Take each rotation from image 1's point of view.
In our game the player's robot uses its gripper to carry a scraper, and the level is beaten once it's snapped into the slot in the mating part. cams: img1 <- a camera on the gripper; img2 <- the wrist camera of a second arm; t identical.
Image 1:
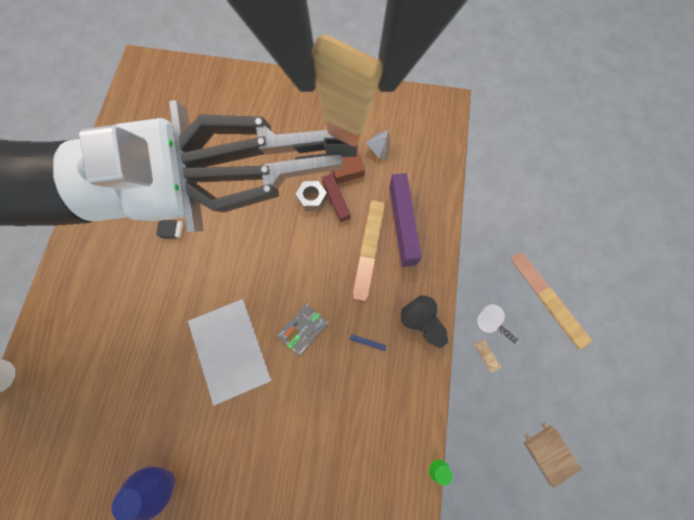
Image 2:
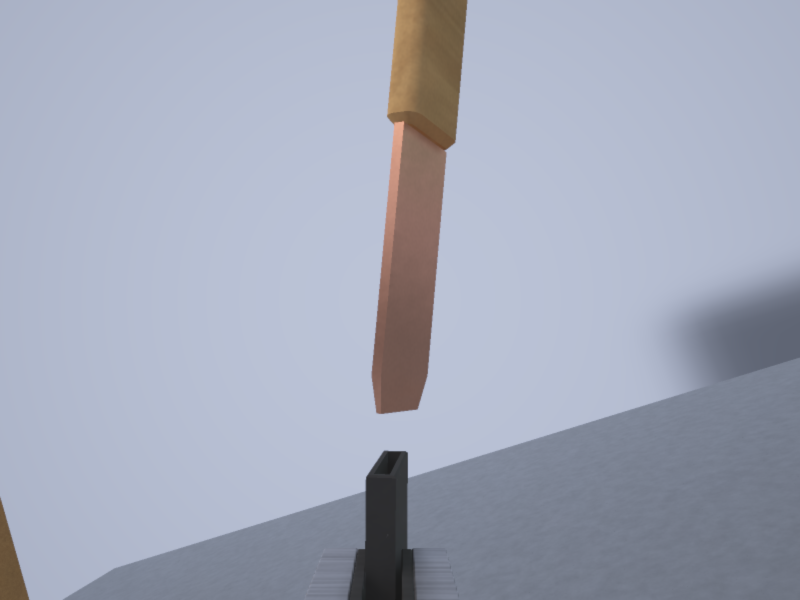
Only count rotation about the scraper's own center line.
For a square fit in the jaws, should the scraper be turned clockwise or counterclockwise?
counterclockwise

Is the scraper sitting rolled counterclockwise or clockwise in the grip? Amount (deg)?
24° clockwise
